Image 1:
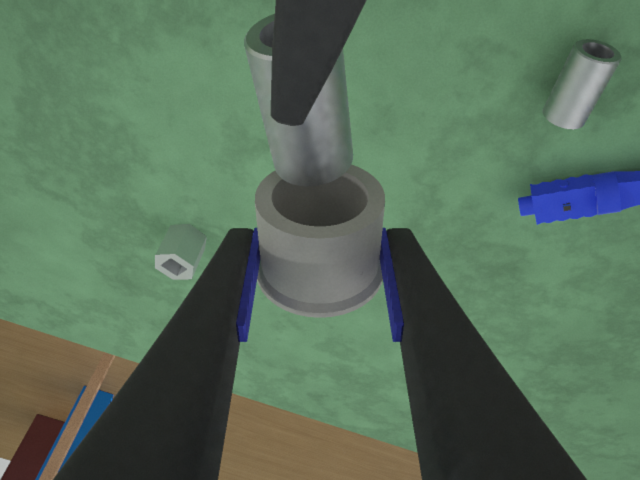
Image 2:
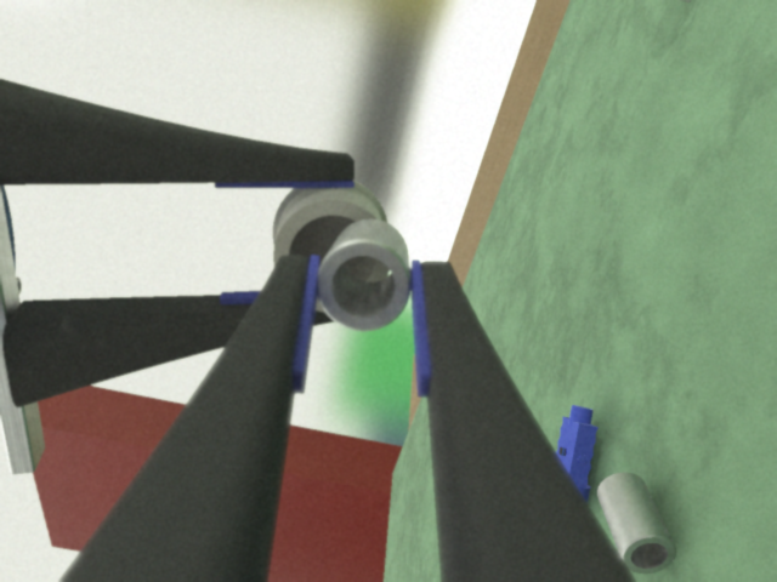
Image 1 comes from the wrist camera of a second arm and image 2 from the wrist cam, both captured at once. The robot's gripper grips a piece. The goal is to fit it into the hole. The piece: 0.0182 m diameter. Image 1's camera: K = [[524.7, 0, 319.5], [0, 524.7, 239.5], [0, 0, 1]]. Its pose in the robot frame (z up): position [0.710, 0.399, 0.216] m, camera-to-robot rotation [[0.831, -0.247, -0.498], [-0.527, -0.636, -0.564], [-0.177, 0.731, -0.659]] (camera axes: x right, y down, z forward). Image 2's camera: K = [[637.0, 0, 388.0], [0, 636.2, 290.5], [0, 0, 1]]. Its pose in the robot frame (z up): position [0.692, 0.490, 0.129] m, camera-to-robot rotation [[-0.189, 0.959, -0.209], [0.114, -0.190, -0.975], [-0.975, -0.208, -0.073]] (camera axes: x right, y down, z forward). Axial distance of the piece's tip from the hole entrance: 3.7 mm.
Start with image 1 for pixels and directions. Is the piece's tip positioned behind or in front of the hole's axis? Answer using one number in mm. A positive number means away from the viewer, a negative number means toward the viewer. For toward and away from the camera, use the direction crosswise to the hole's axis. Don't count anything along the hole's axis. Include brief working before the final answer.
Image 1: leading end at [313, 158], hole at [319, 195]
Image 2: leading end at [371, 257], hole at [333, 258]
Let g be the gap along the axis, d the offset away from image 1's camera, and s the offset to the right in image 1
s ≈ -1.4 mm
In image 1 it looks 8.3 mm out along the axis: 0.8 g + 0.6 d = 8.3
In image 2 it looks 9.0 mm across the axis (right is positive): 1.0 d - 0.08 s = 9.0
Solving: g = 3.7 mm, d = 8.9 mm
Answer: 8.9
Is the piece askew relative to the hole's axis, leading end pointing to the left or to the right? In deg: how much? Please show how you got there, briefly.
Leading end at [313, 158]
10 mm back along its center line: [307, 122]
If it were straight, that would be at [313, 119]
The difference has a component of 5.7 px to the left
At about 4.66 px/mm, that's 5.7 / 4.66 = 1.2 mm
Its tail end leans asin(1.2 / 10) = 7° that way, so its leading end points to the right
Answer: 7° right
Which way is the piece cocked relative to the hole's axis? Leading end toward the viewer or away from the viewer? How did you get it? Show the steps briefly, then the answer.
Leading end at [313, 158]
10 mm back along its center line: [307, 122]
If it were straight, that would be at [313, 119]
The difference has a component of 3.0 px toward the viewer
At about 2.31 px/mm, that's 3.0 / 2.31 = 1.3 mm
Its tail end leans asin(1.3 / 10) = 7° that way, so its leading end points away from the viewer
Answer: away
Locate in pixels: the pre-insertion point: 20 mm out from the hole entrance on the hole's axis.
[319, 112]
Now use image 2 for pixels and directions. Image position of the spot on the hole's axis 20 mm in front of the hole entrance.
[335, 286]
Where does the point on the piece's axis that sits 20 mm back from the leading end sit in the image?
[366, 275]
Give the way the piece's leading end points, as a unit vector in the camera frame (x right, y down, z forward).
[0.02, -0.24, 0.97]
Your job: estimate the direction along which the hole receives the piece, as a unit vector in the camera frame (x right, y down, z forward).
[-0.10, -0.36, 0.93]
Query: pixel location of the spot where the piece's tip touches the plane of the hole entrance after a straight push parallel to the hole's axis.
[370, 252]
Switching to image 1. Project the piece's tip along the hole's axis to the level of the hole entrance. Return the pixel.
[313, 172]
